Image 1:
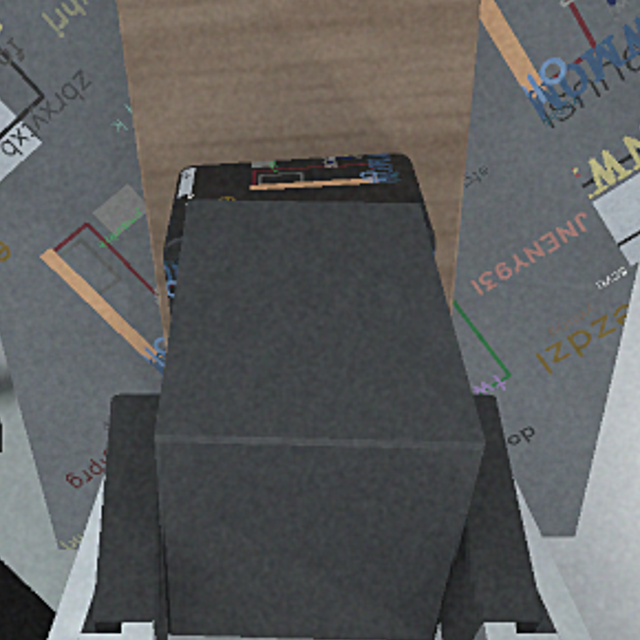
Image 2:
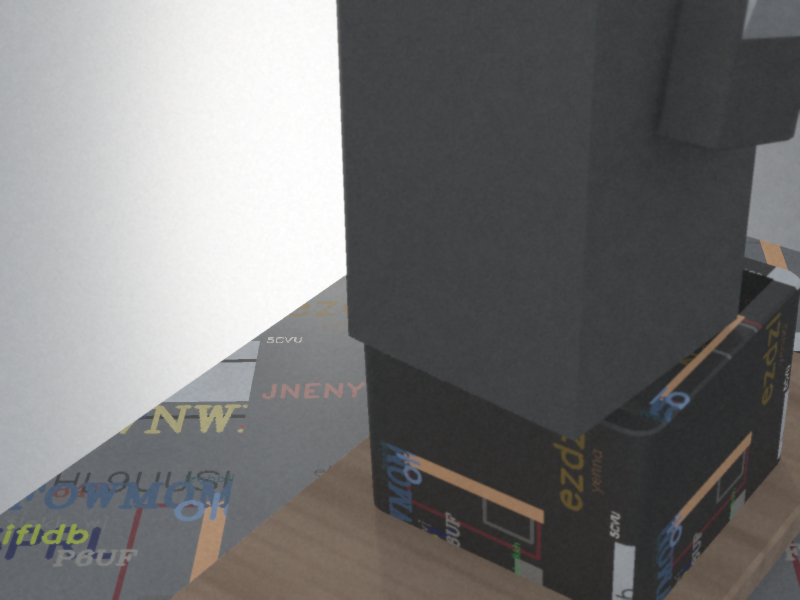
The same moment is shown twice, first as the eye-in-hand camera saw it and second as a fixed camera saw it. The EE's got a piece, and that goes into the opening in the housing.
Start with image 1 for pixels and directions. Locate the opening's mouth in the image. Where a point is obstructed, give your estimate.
(300, 348)
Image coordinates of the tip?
(297, 298)
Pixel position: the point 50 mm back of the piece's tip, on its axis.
(307, 516)
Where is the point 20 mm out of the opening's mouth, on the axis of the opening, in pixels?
(303, 418)
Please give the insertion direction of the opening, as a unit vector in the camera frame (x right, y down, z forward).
[0.04, -0.63, 0.78]
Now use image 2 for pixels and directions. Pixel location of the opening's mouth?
(584, 299)
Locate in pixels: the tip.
(543, 331)
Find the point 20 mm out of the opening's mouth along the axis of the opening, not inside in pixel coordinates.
(588, 165)
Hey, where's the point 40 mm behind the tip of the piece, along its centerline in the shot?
(554, 33)
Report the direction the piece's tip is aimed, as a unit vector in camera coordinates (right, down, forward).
[0.02, 0.86, 0.50]
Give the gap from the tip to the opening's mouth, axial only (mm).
1 mm
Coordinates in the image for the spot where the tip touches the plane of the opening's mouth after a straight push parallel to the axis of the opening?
(543, 337)
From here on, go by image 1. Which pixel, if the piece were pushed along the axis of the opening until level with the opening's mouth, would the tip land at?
(296, 295)
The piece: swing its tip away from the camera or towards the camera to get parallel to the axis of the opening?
away
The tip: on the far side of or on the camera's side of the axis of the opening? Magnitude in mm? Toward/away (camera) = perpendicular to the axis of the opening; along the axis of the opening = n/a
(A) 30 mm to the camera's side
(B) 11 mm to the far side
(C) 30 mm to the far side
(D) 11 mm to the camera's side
D
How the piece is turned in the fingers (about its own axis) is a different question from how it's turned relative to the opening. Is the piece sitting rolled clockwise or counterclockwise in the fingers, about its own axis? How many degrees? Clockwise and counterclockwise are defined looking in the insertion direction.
0 degrees
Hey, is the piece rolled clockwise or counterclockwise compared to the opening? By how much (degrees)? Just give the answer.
clockwise, 5 degrees
